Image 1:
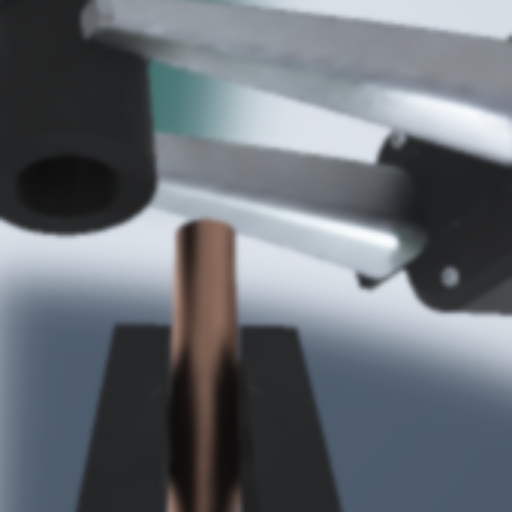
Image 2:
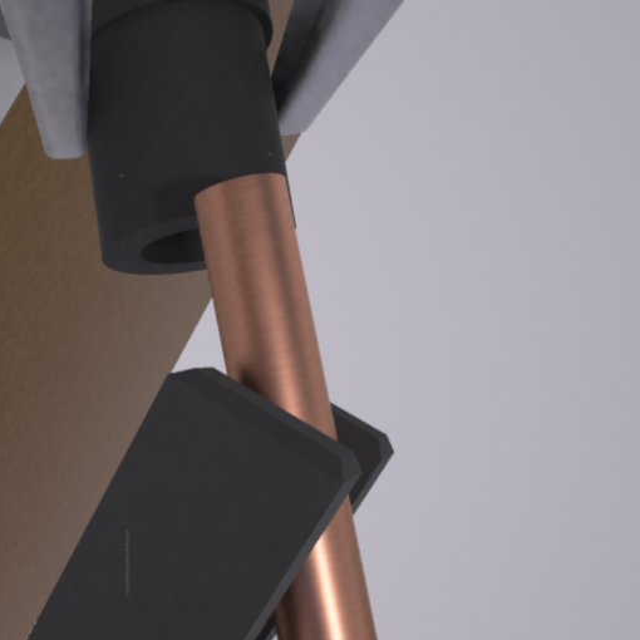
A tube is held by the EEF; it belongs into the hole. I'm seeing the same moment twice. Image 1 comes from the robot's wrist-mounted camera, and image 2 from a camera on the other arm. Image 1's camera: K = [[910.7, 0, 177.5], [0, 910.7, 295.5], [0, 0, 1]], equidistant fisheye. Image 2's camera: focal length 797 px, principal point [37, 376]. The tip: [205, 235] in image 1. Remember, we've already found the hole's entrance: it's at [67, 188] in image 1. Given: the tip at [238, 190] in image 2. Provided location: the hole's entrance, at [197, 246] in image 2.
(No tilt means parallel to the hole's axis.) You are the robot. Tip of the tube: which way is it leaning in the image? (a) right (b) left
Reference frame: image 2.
b

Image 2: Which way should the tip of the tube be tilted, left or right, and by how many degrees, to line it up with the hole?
Right, 2.0 degrees

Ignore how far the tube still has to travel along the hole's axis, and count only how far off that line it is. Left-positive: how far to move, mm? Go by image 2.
6 mm

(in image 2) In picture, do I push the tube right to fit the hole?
No

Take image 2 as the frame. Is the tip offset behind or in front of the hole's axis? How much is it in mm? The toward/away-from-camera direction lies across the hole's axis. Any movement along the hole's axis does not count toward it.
In front, 26 mm

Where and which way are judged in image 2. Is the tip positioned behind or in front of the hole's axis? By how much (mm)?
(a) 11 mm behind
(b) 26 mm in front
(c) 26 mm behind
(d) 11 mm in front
b

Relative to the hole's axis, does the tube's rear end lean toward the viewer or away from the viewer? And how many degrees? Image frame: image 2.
Away, 4.9 degrees

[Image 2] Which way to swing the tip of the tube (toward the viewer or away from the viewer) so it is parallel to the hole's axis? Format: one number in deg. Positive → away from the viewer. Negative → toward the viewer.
+4.9

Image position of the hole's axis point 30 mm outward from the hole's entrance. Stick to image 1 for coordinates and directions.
[70, 359]

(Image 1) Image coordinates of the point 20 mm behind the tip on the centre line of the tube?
[204, 340]

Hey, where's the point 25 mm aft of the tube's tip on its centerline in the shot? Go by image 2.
[279, 397]

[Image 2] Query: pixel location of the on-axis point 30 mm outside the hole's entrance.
[226, 442]

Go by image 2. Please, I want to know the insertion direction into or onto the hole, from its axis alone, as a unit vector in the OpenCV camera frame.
[-0.11, -0.98, 0.16]

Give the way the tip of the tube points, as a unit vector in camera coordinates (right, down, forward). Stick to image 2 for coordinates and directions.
[-0.17, -0.98, 0.08]

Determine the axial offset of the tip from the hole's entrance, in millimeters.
2 mm

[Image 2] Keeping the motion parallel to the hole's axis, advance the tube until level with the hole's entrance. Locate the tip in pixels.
[236, 175]

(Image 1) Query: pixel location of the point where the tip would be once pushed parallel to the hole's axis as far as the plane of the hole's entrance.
[204, 226]
